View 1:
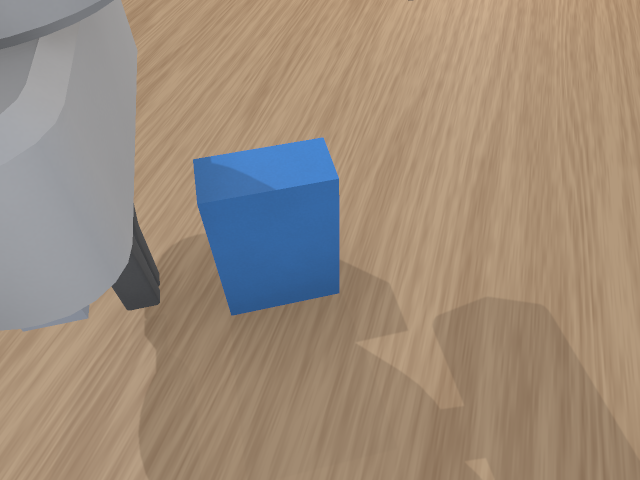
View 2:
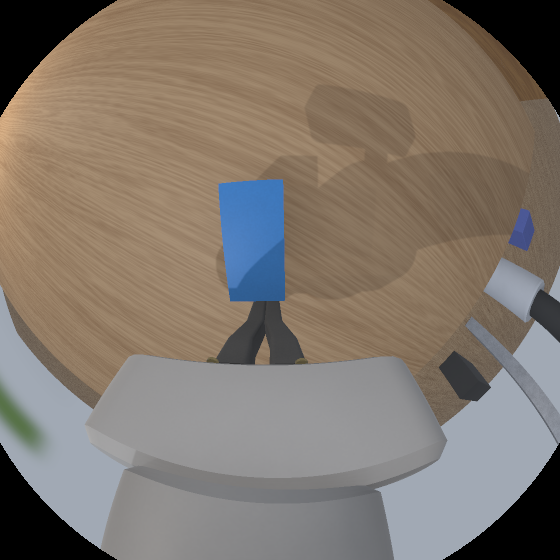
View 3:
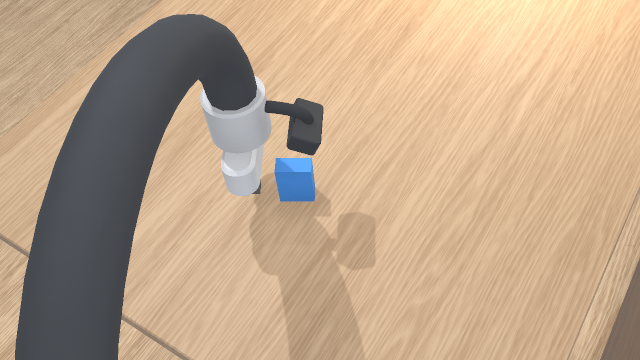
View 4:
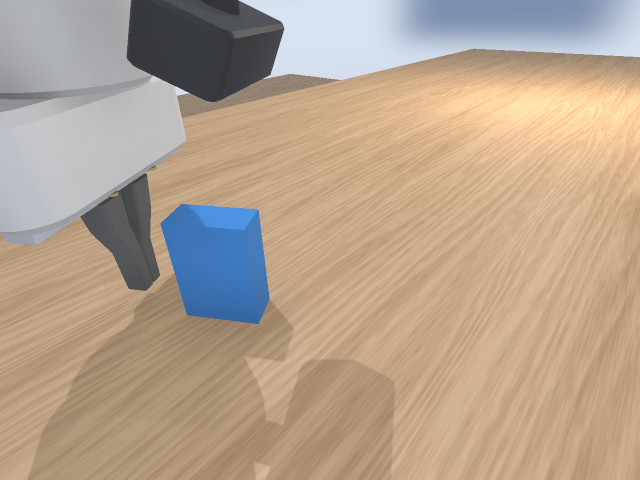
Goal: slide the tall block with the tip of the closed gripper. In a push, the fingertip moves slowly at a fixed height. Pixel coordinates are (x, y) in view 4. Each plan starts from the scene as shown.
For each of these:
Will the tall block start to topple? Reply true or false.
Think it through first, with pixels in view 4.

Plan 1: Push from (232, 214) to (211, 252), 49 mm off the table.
Center of mass: (220, 265)
The push is 49 mm up, and the edge of the base is 11 mm past the center of mass.
Tipping takes table friction over about 0.2, and most tables have more.
Answer: true

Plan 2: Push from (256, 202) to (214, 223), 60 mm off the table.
Center of mass: (220, 265)
The push is 60 mm up, and the edge of the base is 13 mm past the center of mass.
Tipping takes table friction over about 0.2, and most tables have more.
Answer: true

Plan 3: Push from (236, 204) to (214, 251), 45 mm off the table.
Center of mass: (220, 265)
The push is 45 mm up, and the edge of the base is 12 mm past the center of mass.
Tipping takes table friction over about 0.3, and most tables have more.
Answer: true

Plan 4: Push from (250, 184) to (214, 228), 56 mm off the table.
Center of mass: (220, 265)
The push is 56 mm up, and the edge of the base is 11 mm past the center of mass.
Tipping takes table friction over about 0.2, and most tables have more.
Answer: true
